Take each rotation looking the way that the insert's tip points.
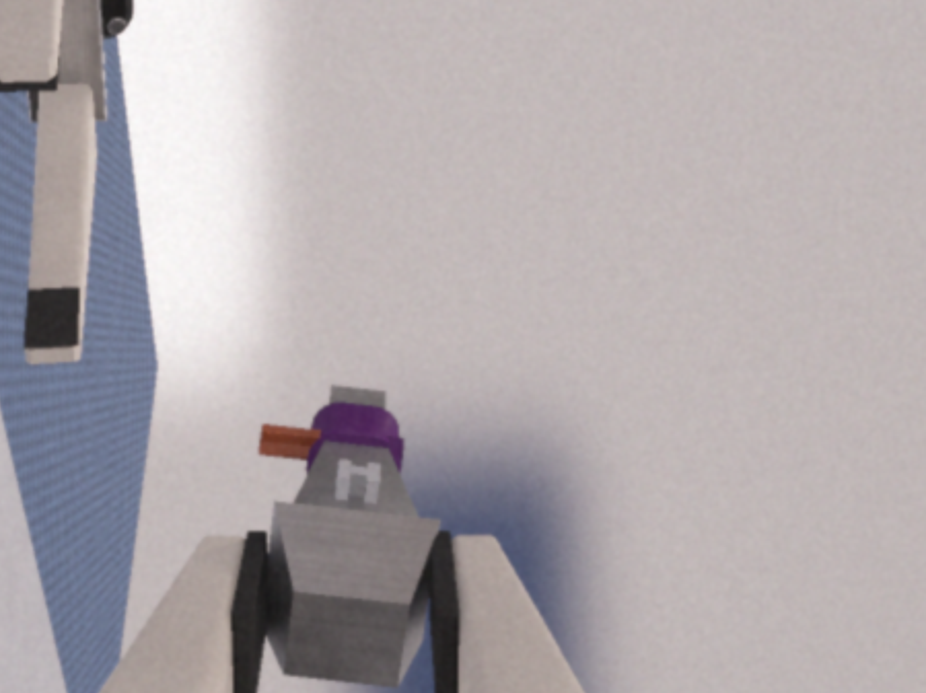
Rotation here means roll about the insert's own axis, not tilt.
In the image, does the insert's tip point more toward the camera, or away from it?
away
